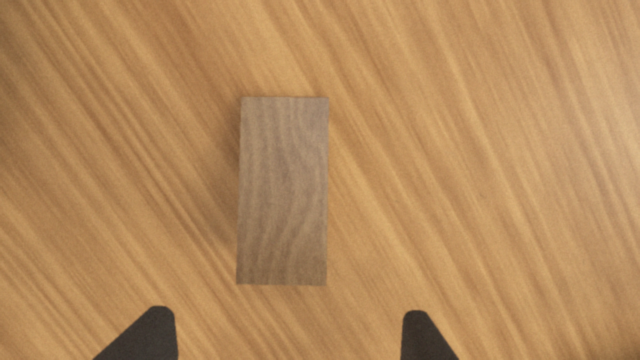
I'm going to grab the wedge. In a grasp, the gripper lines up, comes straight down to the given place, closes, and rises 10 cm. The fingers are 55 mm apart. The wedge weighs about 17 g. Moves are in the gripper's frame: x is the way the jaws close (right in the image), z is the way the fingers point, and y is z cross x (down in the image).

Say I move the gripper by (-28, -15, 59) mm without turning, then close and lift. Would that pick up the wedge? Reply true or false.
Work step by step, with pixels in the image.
Open fingertips: (153, 199) and (300, 201)
Their height above the table: 6 mm
Way in: a finger hits the wedge at (302, 233).
Answer: false
